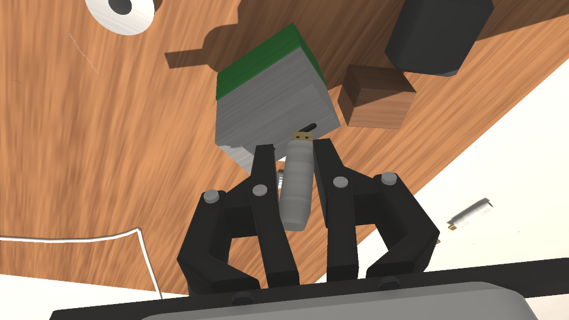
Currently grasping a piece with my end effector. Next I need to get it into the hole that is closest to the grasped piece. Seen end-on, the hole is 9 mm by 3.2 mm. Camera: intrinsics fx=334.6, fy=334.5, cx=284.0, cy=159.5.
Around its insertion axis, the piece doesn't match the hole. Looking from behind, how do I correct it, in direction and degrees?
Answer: Counter-clockwise by 29°

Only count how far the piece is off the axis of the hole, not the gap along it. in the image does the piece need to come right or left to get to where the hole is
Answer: right

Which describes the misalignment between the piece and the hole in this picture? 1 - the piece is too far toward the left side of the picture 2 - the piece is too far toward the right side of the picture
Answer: 1

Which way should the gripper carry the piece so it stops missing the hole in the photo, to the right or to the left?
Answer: It should carry it to the right.

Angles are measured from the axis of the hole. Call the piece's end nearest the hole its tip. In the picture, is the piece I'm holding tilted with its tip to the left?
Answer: No

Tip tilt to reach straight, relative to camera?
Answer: 5° away from the camera.

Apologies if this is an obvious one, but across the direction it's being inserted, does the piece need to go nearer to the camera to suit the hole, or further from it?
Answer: further

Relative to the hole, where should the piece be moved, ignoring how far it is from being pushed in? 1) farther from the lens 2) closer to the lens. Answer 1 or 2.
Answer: 1
